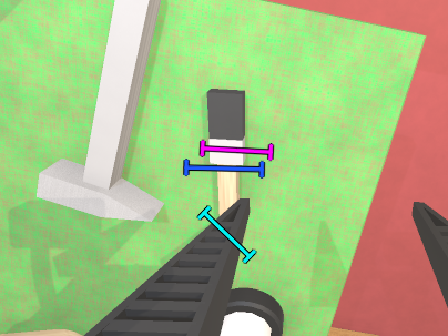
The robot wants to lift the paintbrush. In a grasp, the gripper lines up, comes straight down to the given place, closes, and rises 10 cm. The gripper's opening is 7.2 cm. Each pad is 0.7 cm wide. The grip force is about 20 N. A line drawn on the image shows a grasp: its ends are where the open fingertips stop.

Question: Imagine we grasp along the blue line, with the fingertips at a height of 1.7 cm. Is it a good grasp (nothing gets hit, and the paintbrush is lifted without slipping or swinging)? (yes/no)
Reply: no
